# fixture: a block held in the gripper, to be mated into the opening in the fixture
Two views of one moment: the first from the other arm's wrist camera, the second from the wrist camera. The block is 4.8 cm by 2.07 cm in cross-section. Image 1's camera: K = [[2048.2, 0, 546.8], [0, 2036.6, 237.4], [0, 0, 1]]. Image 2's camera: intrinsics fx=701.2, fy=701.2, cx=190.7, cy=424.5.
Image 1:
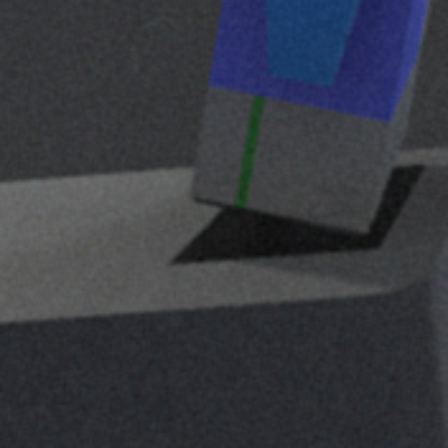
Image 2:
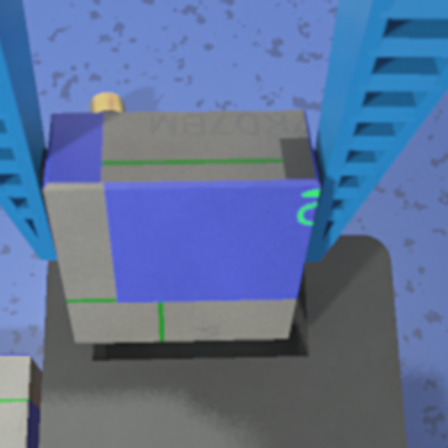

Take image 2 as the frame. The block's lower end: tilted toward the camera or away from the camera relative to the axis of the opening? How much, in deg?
17° toward
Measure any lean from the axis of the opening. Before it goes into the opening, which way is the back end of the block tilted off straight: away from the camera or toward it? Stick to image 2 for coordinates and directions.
The back end is tilted 17° away from the camera.
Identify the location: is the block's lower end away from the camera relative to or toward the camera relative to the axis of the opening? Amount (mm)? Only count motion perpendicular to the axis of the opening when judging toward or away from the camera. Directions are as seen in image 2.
0 mm
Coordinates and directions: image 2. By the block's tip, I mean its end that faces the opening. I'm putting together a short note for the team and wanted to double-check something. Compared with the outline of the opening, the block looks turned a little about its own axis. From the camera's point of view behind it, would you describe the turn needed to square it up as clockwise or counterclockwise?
Clockwise
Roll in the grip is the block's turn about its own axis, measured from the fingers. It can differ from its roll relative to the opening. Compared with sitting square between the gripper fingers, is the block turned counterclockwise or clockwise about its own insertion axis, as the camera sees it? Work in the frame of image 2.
Counterclockwise
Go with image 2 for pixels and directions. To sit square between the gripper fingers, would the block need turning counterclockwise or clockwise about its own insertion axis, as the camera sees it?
Clockwise
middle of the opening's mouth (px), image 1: [309, 209]
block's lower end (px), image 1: [305, 169]
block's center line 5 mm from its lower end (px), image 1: [312, 131]
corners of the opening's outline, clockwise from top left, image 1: [252, 177], [426, 163], [379, 249], [167, 265]
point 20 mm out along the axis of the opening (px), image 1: [290, 50]
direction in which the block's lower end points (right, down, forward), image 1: [-0.20, 0.94, 0.28]
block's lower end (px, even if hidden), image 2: [180, 307]
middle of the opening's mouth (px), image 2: [199, 311]
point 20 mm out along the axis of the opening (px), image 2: [197, 274]
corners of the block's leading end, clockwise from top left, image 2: [82, 278], [275, 274], [283, 337], [79, 342]
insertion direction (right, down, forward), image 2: [0.04, 0.23, 0.97]
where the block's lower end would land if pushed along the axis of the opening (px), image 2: [181, 314]
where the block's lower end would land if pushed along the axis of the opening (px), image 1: [309, 203]
